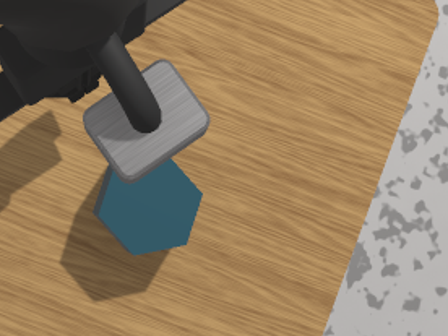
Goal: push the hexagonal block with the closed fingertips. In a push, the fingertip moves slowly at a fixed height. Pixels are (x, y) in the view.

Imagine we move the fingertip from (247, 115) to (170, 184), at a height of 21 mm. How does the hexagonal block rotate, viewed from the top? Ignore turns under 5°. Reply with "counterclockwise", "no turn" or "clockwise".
no turn
